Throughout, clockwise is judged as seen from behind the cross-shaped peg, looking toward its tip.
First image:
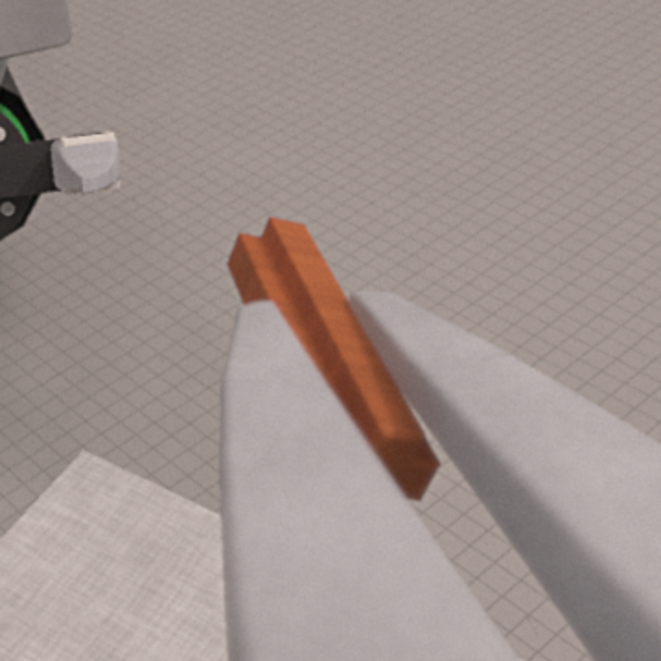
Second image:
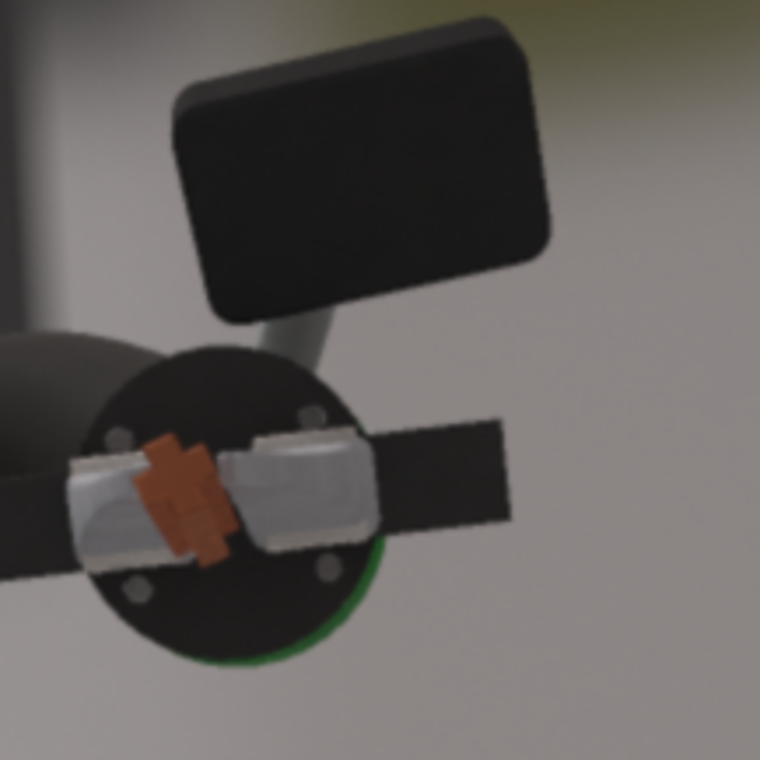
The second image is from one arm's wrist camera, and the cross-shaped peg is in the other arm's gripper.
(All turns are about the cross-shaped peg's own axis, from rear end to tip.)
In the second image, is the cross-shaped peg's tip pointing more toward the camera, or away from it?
Toward
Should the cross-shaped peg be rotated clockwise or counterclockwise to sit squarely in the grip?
Counterclockwise
